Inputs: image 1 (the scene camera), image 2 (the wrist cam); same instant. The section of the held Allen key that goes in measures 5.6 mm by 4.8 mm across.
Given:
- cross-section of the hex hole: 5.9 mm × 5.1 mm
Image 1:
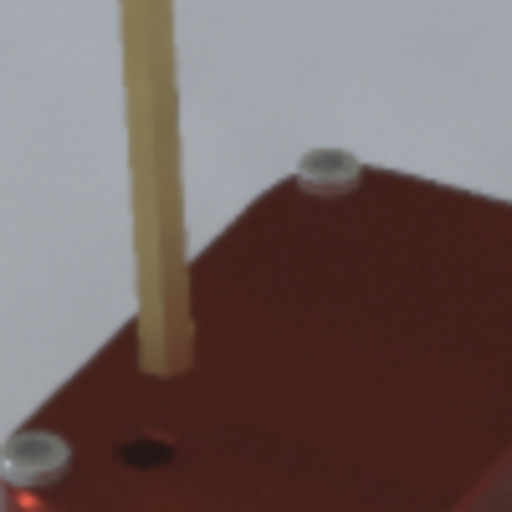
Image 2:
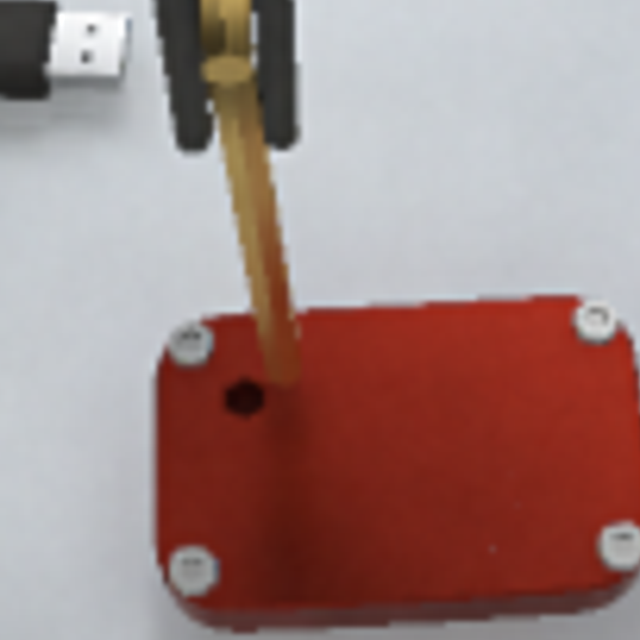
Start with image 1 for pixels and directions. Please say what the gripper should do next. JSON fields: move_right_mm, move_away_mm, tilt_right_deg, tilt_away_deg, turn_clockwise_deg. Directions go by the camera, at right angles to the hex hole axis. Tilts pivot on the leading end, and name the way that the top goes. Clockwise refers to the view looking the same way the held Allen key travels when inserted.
{"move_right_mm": -2.2, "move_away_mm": -5.6, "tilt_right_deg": 2, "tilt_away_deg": 1, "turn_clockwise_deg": 0}
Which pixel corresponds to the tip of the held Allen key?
[167, 363]
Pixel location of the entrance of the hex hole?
[145, 449]
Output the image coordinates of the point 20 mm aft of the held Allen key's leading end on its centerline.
[156, 186]
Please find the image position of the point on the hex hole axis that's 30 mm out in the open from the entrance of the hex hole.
[139, 180]
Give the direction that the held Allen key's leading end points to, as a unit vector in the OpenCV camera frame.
[-0.01, 0.89, 0.46]
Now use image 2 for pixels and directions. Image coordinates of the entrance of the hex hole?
[244, 395]
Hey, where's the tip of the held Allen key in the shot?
[284, 370]
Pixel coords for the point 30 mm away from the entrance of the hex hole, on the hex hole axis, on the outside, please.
[227, 301]
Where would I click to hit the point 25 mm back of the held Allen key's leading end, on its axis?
[269, 285]
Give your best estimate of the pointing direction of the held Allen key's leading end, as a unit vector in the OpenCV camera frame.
[0.08, 0.56, 0.82]
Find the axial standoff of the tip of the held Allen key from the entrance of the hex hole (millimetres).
6
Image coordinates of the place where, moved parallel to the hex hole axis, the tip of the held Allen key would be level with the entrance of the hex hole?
[286, 387]
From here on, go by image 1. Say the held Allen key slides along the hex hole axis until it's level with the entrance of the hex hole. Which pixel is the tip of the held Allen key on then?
[168, 414]
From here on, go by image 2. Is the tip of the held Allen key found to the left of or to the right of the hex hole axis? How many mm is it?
6 mm right
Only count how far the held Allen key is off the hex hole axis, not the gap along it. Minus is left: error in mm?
6 mm
